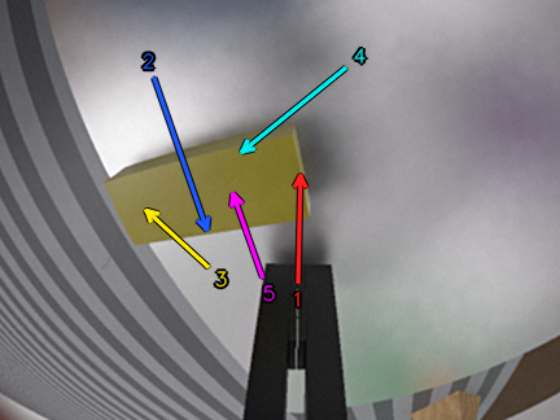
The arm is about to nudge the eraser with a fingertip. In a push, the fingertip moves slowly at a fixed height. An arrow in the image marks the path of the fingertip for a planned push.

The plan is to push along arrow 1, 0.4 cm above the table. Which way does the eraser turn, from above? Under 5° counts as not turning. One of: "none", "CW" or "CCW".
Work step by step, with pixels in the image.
The push goes from (298, 282) to (300, 175).
In the image, it goes mostly up.
The center of mass is at (203, 189).
The push's line passes right of the center of mass.
Pushing up, right of the center of mass, turns it counterclockwise.
Answer: CCW
